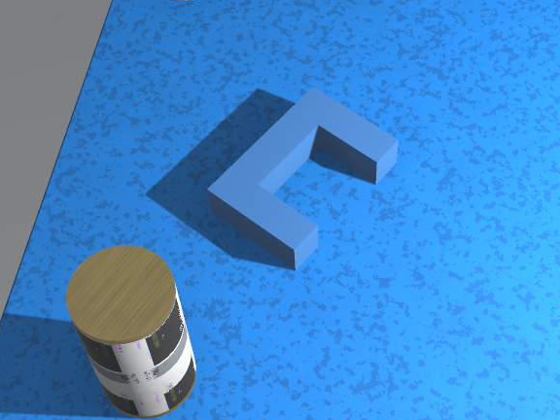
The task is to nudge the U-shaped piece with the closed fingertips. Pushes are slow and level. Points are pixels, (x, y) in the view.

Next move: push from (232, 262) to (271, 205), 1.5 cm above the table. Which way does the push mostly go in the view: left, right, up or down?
up

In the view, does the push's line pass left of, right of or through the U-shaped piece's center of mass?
Through it

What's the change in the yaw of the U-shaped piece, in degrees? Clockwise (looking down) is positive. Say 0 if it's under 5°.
0
